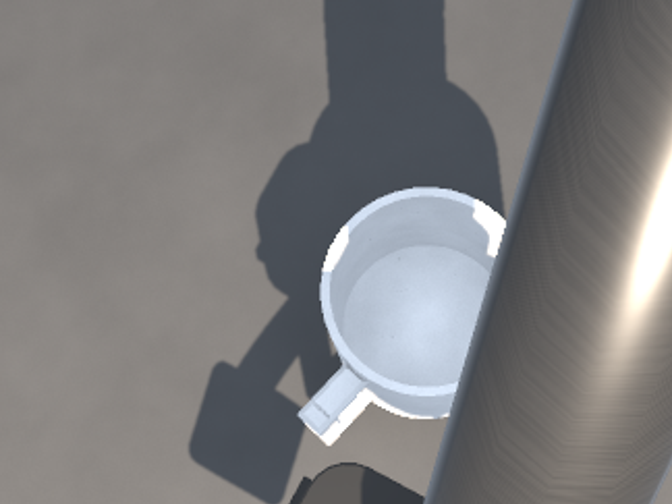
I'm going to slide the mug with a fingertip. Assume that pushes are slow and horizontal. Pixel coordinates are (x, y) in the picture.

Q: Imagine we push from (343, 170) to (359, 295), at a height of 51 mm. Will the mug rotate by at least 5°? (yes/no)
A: yes

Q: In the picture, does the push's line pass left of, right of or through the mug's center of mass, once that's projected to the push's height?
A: Left of it

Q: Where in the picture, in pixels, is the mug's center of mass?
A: (417, 323)
